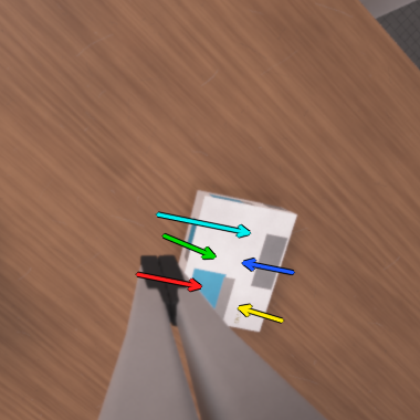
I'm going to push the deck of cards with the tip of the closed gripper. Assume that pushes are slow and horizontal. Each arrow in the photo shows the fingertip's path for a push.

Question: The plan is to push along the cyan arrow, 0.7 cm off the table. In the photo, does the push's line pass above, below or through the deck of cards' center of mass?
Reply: Above it

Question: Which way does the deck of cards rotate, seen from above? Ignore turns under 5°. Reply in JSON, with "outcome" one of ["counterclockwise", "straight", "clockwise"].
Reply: {"outcome": "clockwise"}
